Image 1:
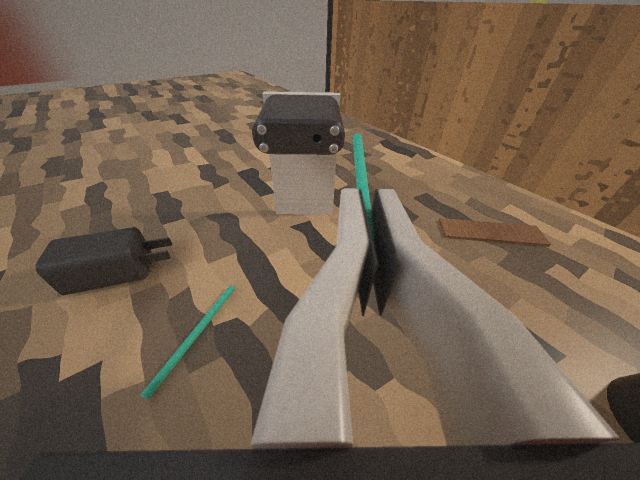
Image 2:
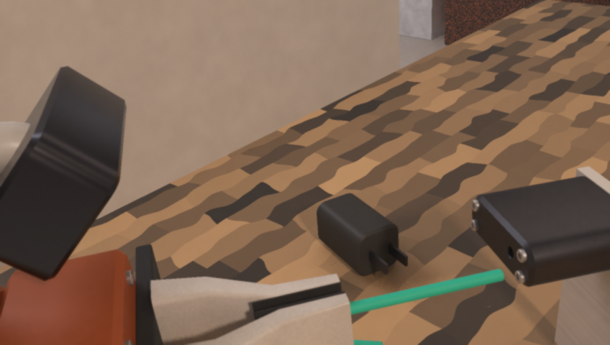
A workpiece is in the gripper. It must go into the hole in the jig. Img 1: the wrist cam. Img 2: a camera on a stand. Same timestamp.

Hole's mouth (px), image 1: [317, 138]
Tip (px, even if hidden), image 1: [357, 137]
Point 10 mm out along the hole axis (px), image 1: [317, 146]
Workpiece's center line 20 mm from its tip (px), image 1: [359, 159]
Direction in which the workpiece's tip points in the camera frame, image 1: [0.05, -0.73, 0.68]
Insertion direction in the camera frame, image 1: [-0.02, -0.67, 0.74]
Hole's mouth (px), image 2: [510, 252]
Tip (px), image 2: [502, 274]
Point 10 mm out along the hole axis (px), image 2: [484, 257]
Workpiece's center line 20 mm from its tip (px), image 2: [443, 287]
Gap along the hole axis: 1.3 cm
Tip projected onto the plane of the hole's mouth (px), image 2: [538, 267]
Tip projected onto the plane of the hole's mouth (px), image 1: [354, 127]
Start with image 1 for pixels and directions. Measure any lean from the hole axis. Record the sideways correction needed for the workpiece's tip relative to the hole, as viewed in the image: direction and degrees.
Left, 4°
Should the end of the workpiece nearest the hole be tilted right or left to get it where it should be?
left
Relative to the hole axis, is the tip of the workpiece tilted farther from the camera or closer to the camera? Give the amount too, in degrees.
4 degrees closer
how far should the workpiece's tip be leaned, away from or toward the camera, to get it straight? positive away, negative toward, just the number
+4°
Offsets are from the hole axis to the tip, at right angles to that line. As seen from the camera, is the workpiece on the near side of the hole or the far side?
near
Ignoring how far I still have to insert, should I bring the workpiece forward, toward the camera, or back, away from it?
I should bring it back.
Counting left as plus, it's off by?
-19 mm
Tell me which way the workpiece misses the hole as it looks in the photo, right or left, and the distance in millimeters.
Right, 19 millimeters
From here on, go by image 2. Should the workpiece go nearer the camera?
No
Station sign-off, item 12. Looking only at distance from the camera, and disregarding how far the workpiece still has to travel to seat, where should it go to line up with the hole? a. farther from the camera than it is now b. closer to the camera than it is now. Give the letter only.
a
